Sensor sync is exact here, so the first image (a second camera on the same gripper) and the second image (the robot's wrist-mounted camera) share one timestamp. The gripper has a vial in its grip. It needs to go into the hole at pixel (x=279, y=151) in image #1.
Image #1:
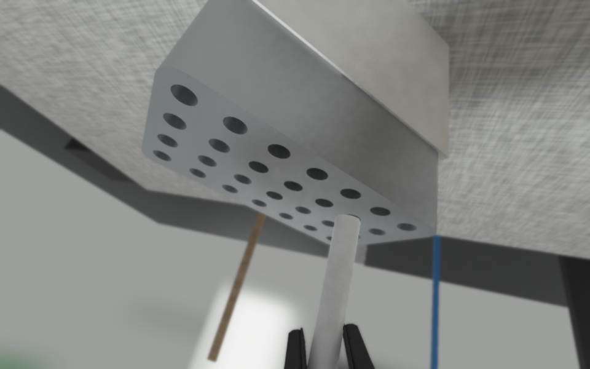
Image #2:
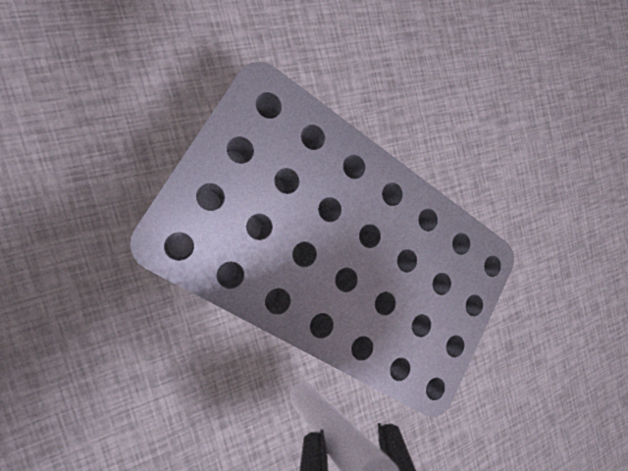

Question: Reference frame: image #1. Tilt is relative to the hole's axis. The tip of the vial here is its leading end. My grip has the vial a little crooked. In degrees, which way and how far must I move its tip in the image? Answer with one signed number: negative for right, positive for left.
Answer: -2°

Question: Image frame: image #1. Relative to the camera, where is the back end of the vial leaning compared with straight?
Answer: Away from the camera

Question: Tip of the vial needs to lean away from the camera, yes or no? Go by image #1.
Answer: Yes

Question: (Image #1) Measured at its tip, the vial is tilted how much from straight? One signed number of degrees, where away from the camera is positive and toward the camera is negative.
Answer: -6°

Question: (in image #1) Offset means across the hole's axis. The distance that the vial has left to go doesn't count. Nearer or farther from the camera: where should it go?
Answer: farther

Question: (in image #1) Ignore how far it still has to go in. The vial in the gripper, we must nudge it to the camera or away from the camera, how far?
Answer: Away from the camera, 7.0 mm.

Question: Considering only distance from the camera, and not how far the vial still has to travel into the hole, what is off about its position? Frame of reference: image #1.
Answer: It is too close to the camera

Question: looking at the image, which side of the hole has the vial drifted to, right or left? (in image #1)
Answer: right

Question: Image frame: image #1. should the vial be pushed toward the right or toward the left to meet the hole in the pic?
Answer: toward the left

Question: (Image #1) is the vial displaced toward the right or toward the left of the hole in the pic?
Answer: toward the right
